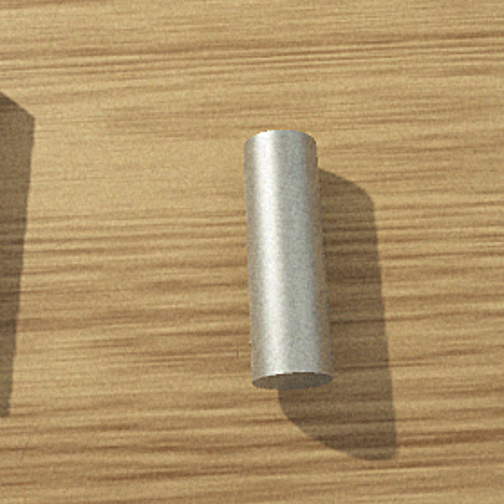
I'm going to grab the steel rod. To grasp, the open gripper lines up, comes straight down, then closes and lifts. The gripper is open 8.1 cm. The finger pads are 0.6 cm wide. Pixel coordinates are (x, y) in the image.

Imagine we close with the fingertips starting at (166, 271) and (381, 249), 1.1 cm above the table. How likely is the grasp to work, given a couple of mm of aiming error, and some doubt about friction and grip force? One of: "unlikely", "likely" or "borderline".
likely
